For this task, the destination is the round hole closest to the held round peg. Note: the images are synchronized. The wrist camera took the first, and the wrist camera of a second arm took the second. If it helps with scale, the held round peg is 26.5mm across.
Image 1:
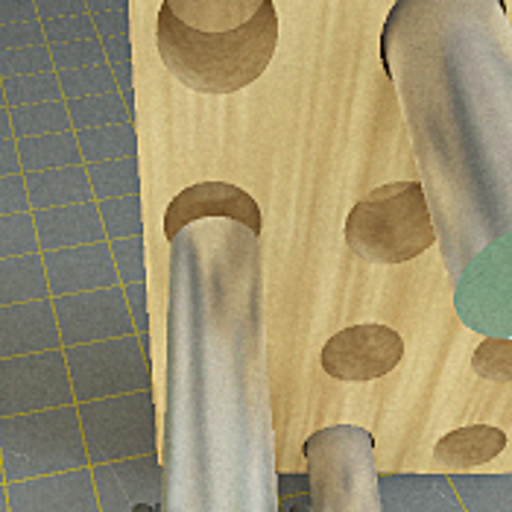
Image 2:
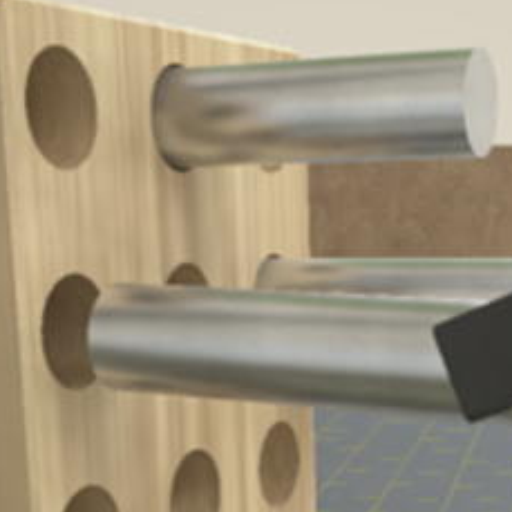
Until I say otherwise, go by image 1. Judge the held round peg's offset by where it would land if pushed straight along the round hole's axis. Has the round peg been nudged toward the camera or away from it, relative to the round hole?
Away from it

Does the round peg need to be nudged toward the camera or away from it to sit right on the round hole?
Toward it

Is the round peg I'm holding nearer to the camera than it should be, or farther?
It's farther than it should be.

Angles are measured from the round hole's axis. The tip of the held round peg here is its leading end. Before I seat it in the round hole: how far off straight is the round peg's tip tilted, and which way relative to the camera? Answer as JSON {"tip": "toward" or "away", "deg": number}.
{"tip": "toward", "deg": 2}
